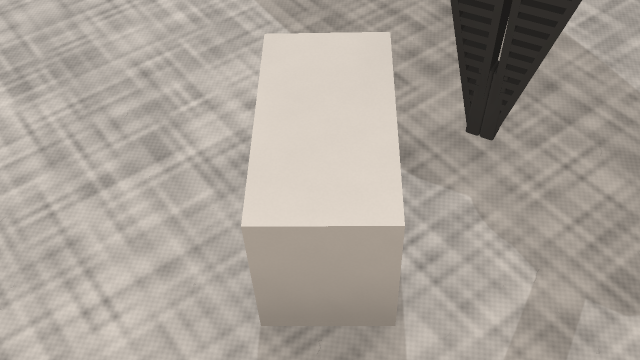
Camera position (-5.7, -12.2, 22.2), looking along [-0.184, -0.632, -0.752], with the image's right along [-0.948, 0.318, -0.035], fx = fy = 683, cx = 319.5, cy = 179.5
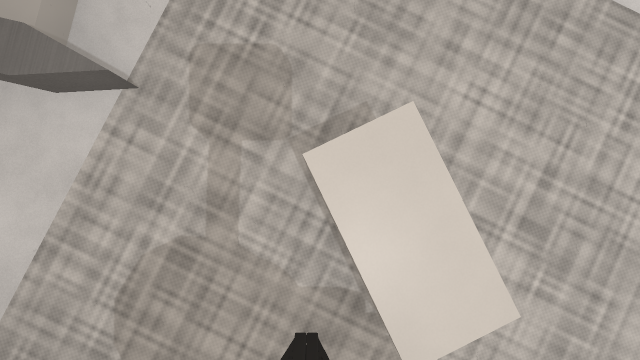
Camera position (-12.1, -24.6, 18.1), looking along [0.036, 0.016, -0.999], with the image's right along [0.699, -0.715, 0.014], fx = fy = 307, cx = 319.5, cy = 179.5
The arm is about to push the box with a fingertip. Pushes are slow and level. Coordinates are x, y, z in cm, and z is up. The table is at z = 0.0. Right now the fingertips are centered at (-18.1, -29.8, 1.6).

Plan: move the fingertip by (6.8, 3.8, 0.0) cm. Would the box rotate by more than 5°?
Yes
